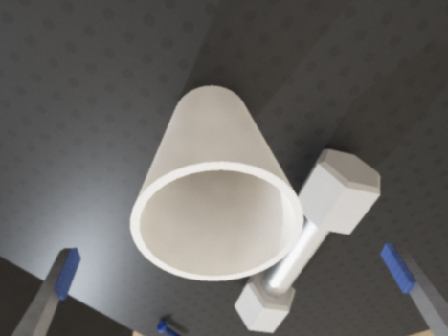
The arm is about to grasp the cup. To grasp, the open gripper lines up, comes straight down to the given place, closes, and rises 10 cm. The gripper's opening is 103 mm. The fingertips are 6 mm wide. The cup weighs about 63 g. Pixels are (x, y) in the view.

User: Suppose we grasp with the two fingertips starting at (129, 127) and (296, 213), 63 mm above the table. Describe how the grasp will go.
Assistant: It's held firmly, and lifts cleanly.
